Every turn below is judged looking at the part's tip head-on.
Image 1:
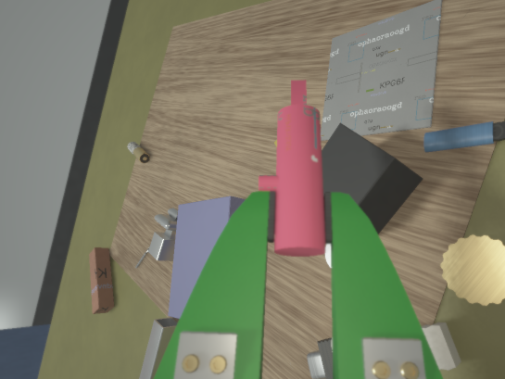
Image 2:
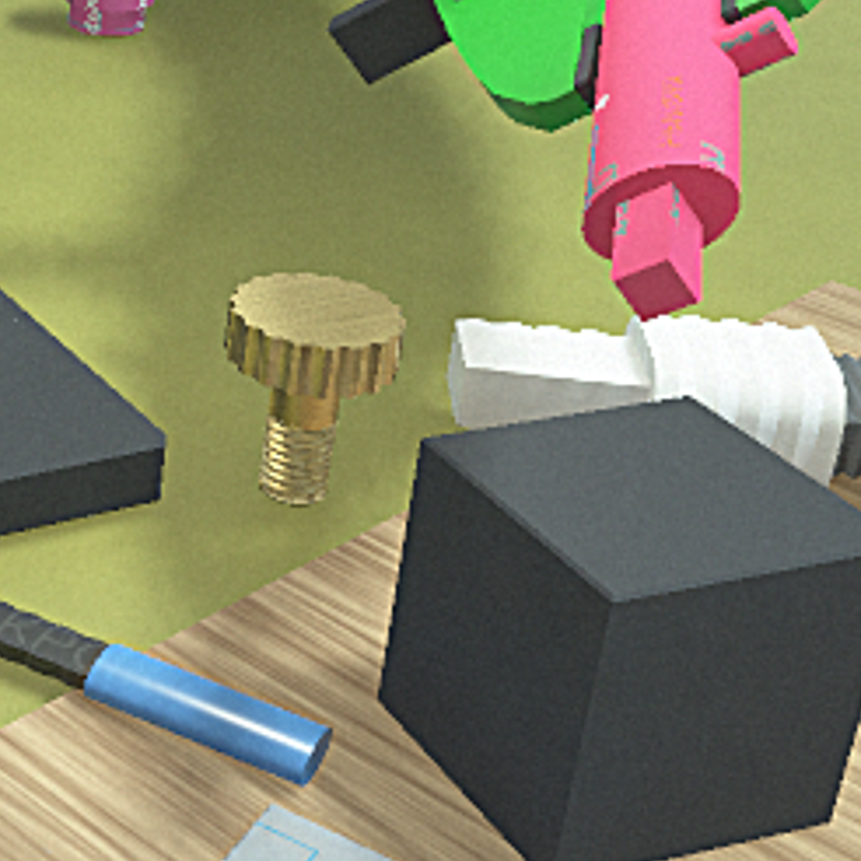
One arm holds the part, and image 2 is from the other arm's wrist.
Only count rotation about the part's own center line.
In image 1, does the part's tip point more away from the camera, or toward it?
Away
